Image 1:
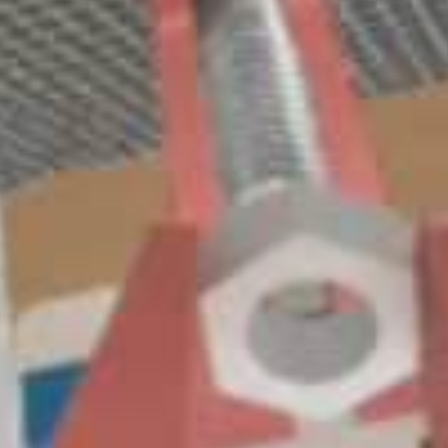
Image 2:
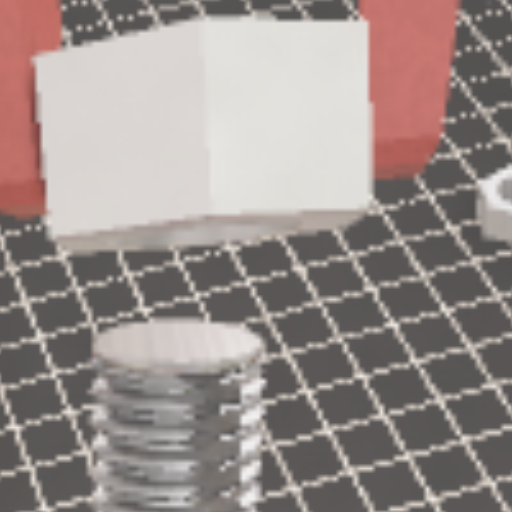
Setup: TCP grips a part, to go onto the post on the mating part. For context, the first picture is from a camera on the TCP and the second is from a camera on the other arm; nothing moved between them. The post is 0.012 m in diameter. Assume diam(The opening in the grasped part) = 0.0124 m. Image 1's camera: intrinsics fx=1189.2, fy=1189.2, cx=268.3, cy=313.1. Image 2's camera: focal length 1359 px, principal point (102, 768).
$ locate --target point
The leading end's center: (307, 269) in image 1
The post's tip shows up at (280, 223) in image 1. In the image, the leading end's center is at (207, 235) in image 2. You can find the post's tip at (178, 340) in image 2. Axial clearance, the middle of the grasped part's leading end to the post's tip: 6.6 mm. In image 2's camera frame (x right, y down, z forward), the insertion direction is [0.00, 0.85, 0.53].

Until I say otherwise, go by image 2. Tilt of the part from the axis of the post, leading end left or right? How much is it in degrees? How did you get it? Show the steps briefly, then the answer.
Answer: Leading end at (207, 235)
10 mm back along its center line: (198, 61)
If it were straight, that would be at (214, 58)
The difference has a component of 15.8 px left
At about 16.53 px/mm, that's 15.8 / 16.53 = 1.0 mm
Its back end leans asin(1.0 / 10) = 6° that way, so its leading end points right
So: Right, 6 deg

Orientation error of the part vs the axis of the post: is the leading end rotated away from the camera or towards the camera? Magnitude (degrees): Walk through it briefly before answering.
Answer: If it were straight, the part would be seen about 80° from end-on
It's seen about 94° from end-on
Its back end leans 94 - 80 = 14° away from the camera, so its leading end points towards the camera
So: Towards, 14 deg

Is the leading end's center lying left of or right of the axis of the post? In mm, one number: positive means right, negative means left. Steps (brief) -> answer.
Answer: Leading end at (207, 235), post at (178, 340)
Gap along the axis ≈ 6.6 mm
Pushed straight on, it lands at (203, 340)
Its miss has a component of 25.5 px right
Scale that way ≈ 15.12 px/mm
Offset = 25.5 / 15.12 = 1.7 mm
So: +1.7

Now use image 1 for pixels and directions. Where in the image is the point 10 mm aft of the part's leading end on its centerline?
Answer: (312, 332)

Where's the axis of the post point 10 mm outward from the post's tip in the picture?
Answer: (295, 298)

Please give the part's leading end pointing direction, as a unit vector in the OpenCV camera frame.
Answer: [-0.02, -0.61, 0.79]

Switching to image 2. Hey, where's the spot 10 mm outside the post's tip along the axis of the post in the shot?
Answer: (182, 177)

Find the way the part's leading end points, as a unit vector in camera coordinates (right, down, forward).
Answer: [0.08, 0.95, 0.30]

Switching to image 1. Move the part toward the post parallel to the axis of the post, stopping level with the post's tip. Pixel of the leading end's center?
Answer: (296, 221)

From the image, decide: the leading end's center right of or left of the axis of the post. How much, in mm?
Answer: Right, 1.7 mm

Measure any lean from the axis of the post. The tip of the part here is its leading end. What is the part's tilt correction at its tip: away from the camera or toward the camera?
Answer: The tip needs 14° toward the camera.

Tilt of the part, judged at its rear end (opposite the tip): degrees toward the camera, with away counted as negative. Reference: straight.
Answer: 14°
